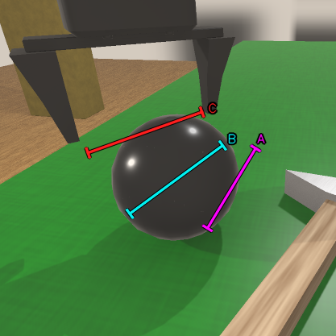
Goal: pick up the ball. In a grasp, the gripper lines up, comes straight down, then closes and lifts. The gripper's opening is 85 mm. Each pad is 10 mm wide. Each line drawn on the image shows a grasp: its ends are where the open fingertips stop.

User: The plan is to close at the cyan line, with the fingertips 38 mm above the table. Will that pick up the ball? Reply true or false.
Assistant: true
